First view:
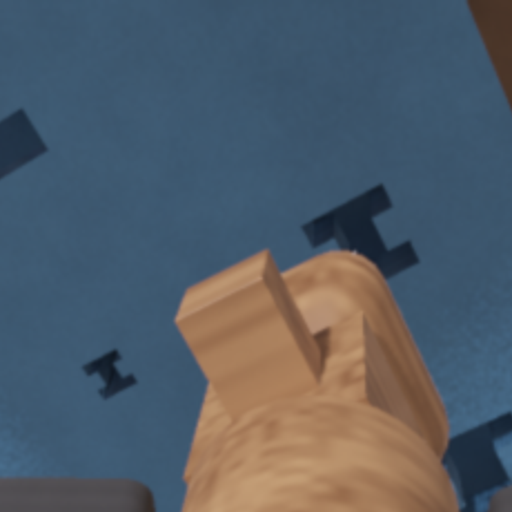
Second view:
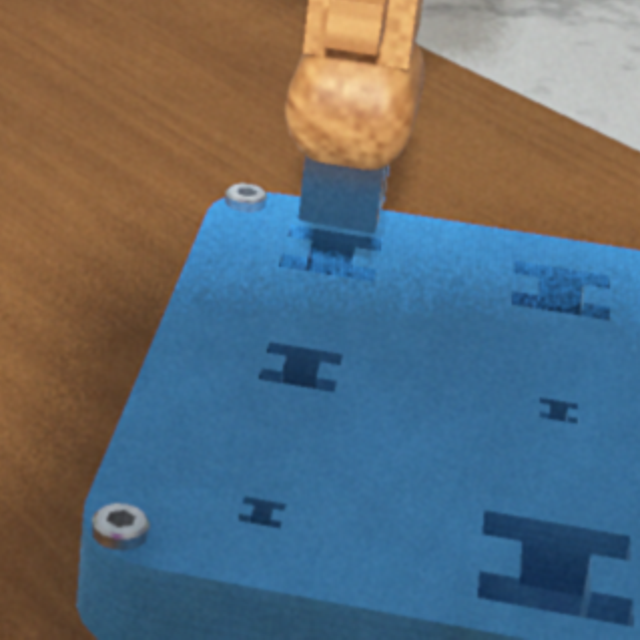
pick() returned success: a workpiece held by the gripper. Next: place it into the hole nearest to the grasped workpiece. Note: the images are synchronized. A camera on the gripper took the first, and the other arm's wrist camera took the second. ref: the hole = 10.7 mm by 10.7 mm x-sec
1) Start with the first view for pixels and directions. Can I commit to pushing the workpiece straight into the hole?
No. Move the workpiece 0.0038 m right and 0.0010 m away from the camera. Then slide it straight in.
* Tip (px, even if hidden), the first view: [329, 319]
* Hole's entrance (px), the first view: [361, 244]
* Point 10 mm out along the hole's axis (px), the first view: [363, 272]
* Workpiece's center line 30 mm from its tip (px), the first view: [324, 452]
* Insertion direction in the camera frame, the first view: [0.05, -0.53, 0.85]
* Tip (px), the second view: [341, 210]
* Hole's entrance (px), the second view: [301, 366]
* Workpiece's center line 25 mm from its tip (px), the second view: [362, 40]
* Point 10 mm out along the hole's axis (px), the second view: [308, 304]
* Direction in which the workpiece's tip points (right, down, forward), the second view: [-0.08, 0.91, 0.40]
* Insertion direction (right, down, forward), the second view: [-0.08, 0.93, 0.36]
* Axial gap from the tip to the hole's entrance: 0.0263 m
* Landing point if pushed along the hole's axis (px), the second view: [320, 379]
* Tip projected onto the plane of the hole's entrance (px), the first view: [328, 238]
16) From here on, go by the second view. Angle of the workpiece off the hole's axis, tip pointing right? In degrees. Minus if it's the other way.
0.0
